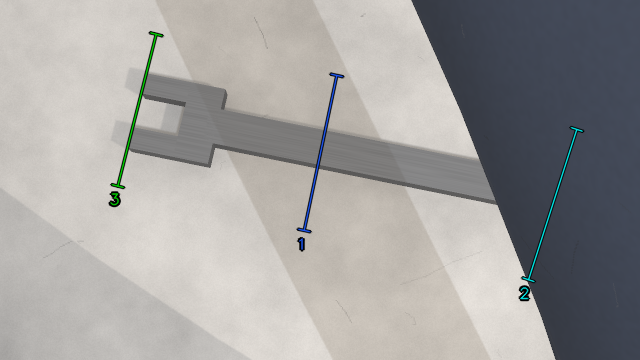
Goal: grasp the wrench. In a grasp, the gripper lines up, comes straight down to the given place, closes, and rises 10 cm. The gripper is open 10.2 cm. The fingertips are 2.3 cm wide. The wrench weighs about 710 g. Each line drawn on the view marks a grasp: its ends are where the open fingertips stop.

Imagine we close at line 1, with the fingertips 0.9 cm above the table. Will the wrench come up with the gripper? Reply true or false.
true
